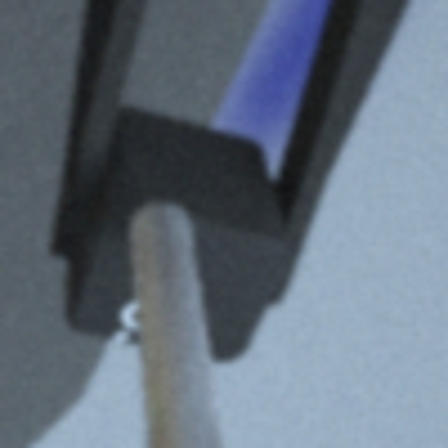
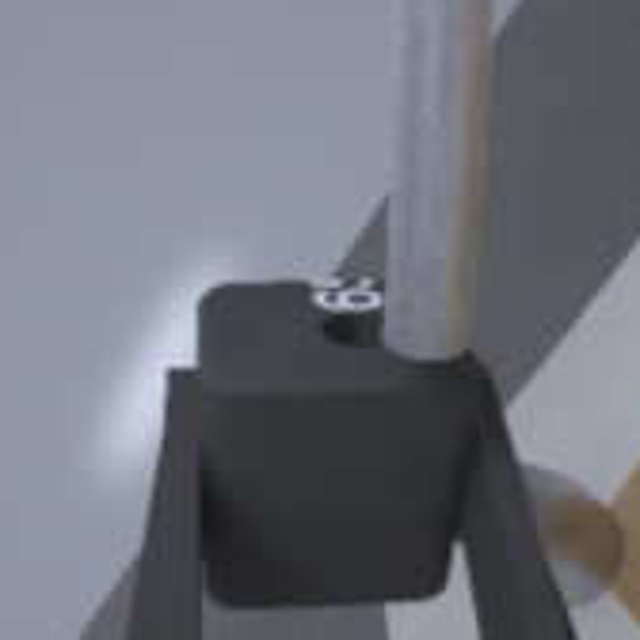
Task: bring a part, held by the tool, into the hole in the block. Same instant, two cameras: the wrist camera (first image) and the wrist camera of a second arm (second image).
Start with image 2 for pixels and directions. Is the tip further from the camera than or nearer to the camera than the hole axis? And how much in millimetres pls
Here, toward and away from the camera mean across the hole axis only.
13.2 mm nearer
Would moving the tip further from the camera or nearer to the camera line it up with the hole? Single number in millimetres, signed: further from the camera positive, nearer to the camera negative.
+13.2
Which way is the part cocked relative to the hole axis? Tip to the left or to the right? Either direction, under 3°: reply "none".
none
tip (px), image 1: (159, 227)
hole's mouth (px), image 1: (162, 278)
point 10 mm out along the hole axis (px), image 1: (164, 312)
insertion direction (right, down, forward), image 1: [0.03, -0.72, 0.69]
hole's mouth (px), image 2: (360, 329)
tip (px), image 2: (425, 338)
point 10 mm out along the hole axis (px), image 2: (364, 261)
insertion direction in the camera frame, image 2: [0.02, 0.87, 0.50]
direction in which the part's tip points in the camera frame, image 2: [0.04, 0.86, 0.52]
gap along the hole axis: 6.1 mm
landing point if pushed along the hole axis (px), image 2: (421, 383)
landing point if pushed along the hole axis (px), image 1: (158, 208)
